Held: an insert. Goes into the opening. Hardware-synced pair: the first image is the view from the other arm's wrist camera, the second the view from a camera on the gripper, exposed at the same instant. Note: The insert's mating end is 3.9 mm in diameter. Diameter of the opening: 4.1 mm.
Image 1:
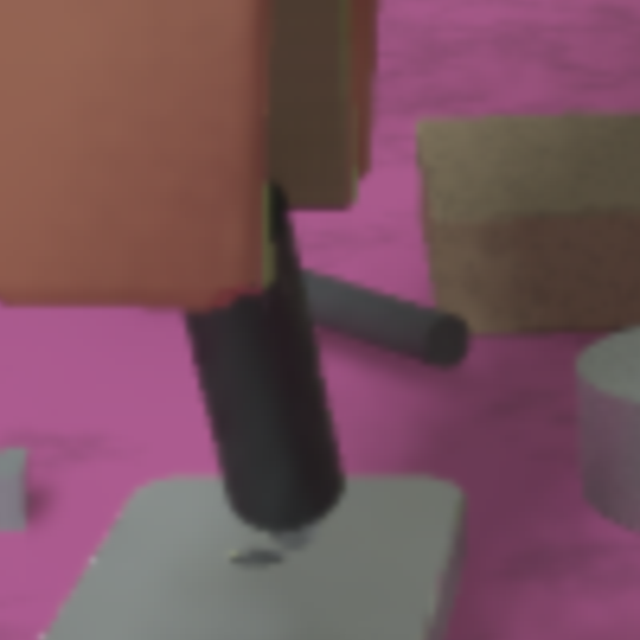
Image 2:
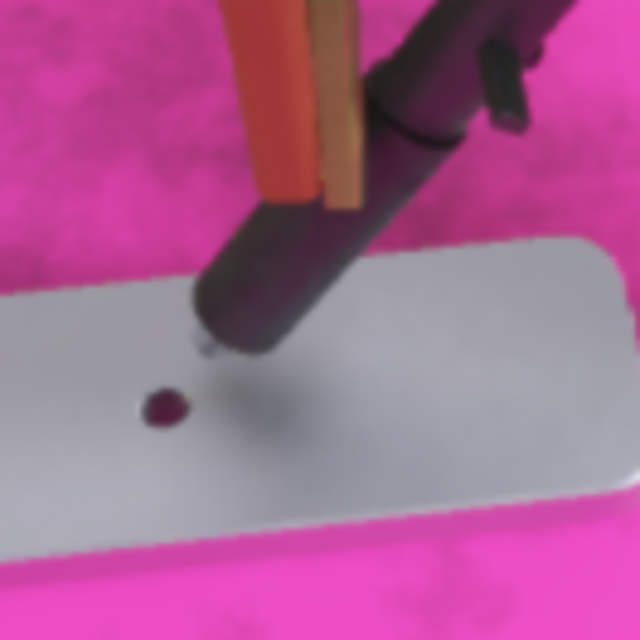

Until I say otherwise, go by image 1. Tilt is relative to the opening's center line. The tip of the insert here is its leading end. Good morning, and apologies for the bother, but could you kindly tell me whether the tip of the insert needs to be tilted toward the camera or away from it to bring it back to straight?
Toward
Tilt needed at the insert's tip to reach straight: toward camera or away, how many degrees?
Toward, 33°
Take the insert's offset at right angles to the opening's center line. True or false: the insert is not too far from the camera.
True
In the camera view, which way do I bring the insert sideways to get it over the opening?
To the left
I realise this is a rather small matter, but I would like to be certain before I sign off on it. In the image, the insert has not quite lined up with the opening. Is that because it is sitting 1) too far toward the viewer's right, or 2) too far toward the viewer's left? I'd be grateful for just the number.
1
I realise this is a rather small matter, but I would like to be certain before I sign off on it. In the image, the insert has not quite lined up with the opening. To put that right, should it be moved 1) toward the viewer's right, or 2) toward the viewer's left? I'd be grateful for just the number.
2
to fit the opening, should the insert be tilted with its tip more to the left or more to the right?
left
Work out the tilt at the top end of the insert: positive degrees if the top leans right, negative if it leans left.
-7°
